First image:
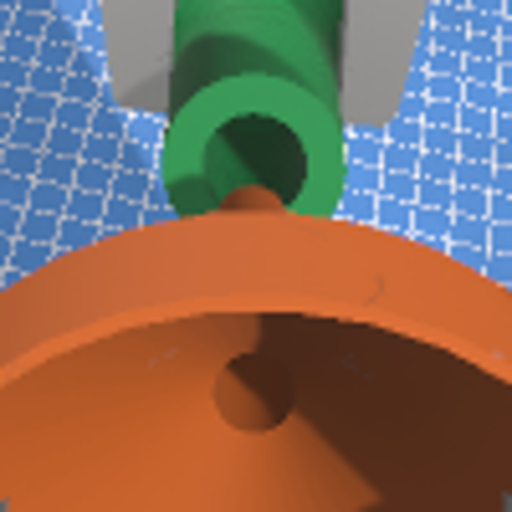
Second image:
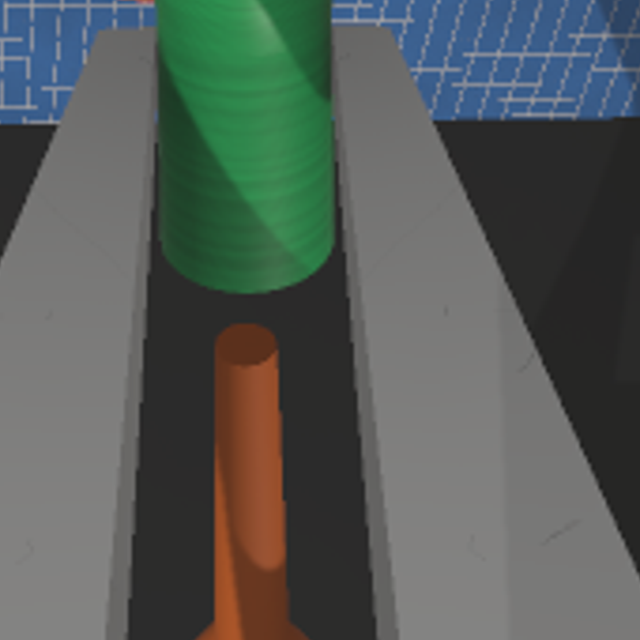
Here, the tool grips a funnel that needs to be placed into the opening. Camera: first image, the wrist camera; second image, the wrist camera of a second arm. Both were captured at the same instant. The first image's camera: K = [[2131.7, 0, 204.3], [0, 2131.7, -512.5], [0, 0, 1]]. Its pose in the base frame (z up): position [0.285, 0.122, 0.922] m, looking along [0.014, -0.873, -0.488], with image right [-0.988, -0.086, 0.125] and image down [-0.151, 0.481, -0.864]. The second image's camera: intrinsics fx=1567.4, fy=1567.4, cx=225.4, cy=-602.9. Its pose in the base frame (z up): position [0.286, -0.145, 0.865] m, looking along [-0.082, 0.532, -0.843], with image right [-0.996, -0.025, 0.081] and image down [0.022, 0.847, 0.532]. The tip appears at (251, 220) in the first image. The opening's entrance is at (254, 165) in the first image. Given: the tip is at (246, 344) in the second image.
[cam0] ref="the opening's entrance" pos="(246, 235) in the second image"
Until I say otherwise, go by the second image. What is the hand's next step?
It's lined up and straight, so slide it straight in.
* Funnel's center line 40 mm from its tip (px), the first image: (255, 482)
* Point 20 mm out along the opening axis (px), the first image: (254, 264)
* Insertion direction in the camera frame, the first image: [0.02, -0.05, 1.00]
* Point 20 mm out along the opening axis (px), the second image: (249, 441)
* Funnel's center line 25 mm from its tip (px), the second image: (250, 596)
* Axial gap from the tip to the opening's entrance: 10.8 mm
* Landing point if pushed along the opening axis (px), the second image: (244, 232)
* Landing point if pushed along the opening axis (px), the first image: (251, 169)
